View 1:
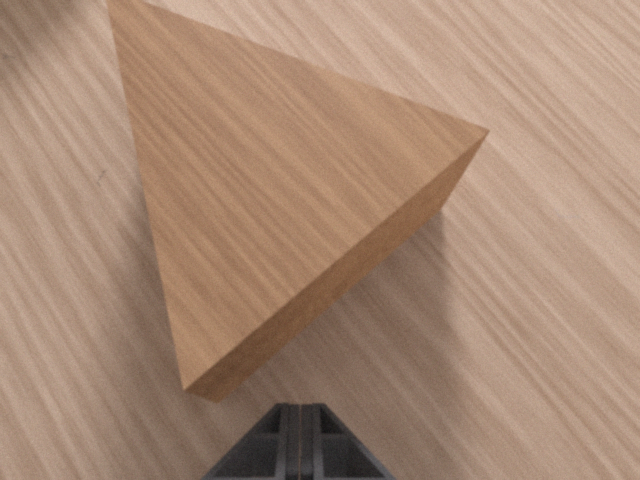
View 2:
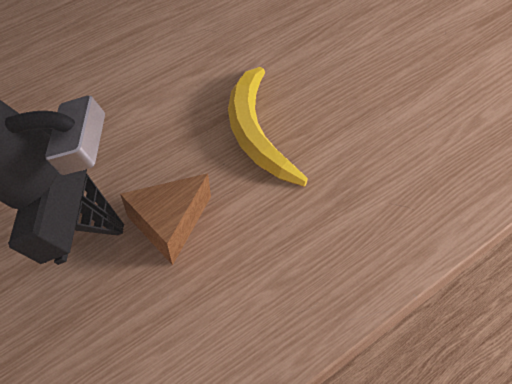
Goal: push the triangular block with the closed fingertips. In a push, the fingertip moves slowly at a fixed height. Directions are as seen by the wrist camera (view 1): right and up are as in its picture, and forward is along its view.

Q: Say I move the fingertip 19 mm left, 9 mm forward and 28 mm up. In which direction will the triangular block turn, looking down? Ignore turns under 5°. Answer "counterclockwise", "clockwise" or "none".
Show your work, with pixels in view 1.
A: The push goes from (300, 417) to (222, 287).
In view 1, it goes mostly up.
The center of mass is at (265, 194). Projected to the push's height, it's at (268, 217).
The push's line passes left of the center of mass.
Pushing up, left of the center of mass, turns it clockwise.
Answer: clockwise
